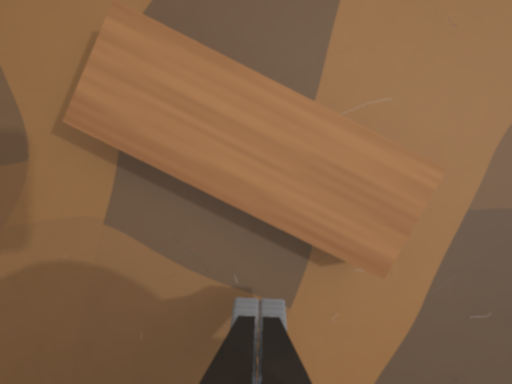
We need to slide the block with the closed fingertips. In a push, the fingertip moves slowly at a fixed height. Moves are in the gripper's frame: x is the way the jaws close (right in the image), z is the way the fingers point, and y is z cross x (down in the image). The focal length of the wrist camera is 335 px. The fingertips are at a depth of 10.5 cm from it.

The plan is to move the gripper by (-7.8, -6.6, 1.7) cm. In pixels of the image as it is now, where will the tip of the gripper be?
(2, 78)

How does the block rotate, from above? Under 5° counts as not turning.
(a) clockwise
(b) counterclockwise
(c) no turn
c
